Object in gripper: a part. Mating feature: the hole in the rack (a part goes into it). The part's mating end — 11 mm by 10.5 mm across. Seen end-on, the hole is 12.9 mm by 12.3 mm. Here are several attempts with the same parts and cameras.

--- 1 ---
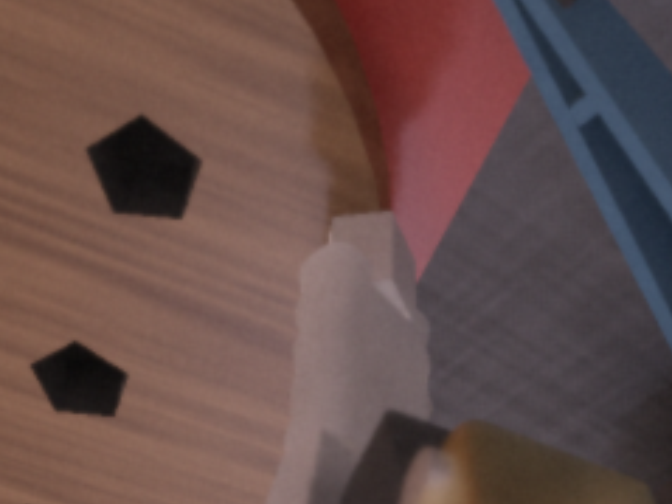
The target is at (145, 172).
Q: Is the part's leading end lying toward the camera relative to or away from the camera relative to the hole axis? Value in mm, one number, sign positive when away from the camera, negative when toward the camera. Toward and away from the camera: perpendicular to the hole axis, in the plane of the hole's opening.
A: 3.9

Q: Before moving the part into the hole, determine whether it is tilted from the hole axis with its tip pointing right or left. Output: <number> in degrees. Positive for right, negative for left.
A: 0

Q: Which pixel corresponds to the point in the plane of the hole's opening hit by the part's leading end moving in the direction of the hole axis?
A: (367, 247)

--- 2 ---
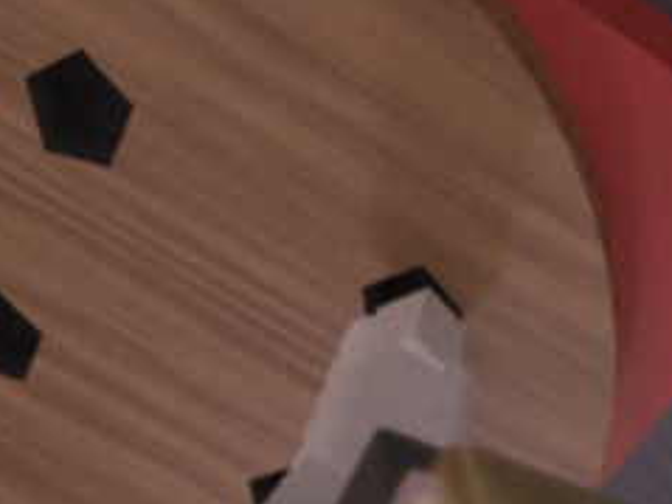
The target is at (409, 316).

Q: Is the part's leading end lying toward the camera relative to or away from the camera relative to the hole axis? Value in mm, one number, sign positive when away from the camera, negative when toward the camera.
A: 0.6

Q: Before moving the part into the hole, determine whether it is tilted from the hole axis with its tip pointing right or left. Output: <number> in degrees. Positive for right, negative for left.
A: 0

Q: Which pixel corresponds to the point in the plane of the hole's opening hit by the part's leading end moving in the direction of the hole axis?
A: (421, 325)

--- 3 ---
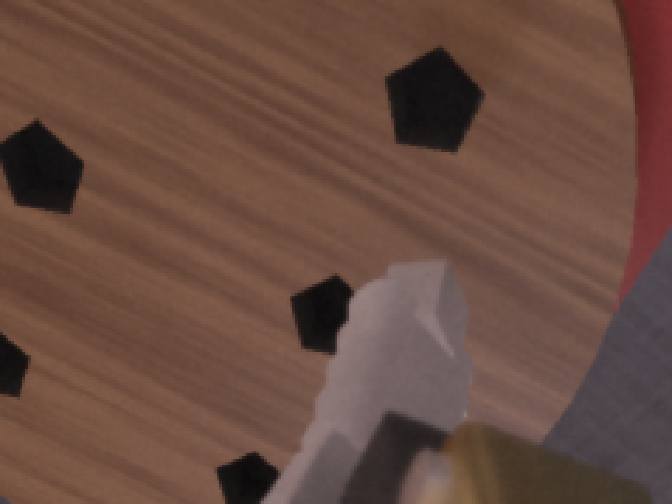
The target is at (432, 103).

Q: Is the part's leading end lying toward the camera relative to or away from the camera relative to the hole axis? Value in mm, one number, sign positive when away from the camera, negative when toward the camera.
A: 12.8

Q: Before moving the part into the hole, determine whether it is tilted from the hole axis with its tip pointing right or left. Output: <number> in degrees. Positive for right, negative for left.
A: -1

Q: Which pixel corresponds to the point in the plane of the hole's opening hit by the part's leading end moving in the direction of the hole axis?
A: (447, 218)

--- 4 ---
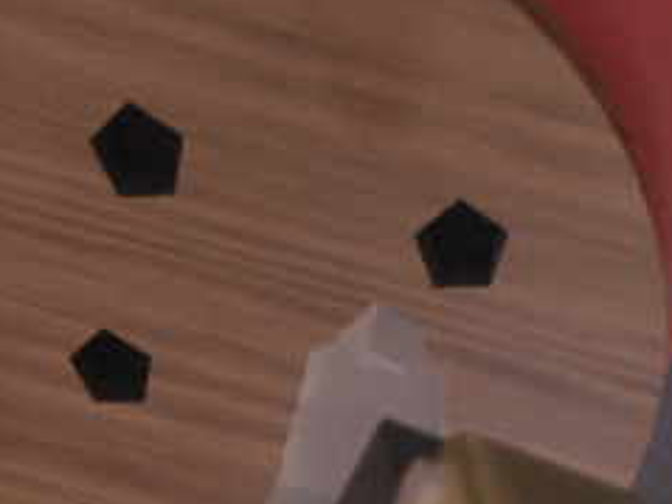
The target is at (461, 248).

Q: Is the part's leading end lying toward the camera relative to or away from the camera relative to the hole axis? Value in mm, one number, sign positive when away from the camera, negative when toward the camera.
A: 2.8

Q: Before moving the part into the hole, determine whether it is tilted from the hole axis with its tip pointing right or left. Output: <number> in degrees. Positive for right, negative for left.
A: 0

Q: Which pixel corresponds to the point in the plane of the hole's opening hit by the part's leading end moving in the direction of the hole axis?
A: (397, 260)

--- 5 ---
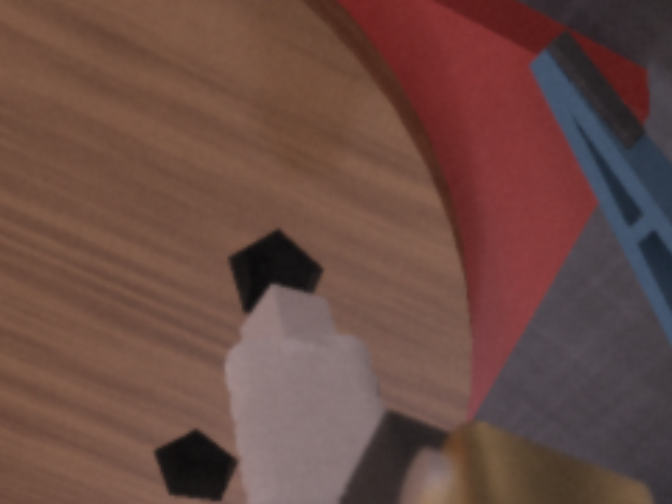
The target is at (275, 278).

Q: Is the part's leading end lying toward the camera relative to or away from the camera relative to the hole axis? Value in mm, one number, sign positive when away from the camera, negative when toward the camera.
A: -3.3

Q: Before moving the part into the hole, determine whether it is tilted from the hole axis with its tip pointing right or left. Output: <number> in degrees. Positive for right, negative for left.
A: -11

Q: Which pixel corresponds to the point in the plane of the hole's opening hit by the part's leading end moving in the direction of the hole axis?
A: (298, 259)

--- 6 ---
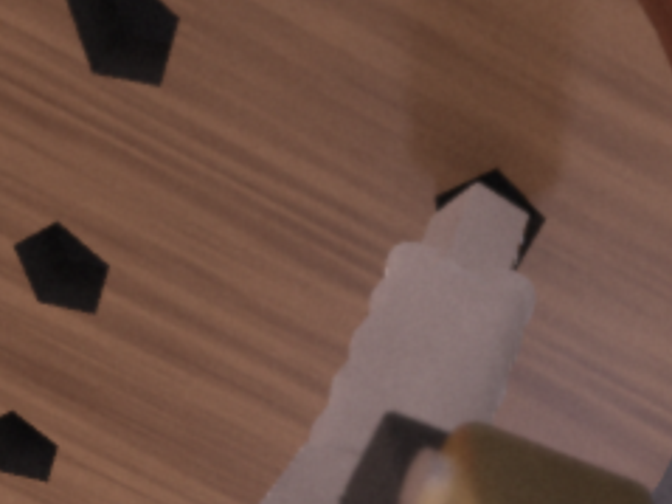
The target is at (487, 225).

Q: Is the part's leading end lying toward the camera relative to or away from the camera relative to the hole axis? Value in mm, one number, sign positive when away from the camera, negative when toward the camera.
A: 0.0

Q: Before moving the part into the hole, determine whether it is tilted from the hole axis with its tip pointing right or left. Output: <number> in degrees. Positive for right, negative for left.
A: 2

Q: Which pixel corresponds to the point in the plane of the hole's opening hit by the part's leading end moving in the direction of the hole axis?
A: (483, 223)

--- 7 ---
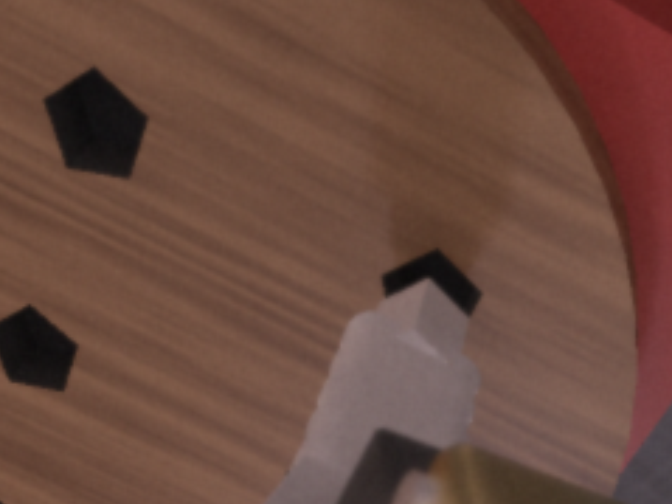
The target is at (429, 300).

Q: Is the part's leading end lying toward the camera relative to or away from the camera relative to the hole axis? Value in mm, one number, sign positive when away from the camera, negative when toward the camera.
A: 0.0

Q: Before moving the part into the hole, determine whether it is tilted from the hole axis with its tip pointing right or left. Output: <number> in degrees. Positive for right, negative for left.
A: 0

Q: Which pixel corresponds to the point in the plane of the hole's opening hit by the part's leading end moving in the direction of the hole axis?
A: (429, 300)
